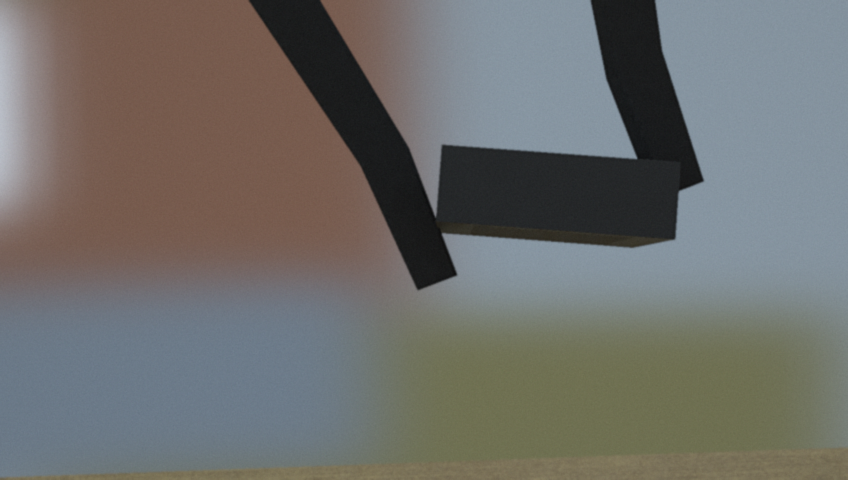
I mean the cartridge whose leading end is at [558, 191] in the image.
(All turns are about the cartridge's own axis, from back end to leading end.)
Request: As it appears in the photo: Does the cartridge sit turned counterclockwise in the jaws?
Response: no
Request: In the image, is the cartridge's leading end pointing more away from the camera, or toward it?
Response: toward
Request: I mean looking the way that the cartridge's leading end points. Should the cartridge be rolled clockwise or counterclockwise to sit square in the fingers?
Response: clockwise
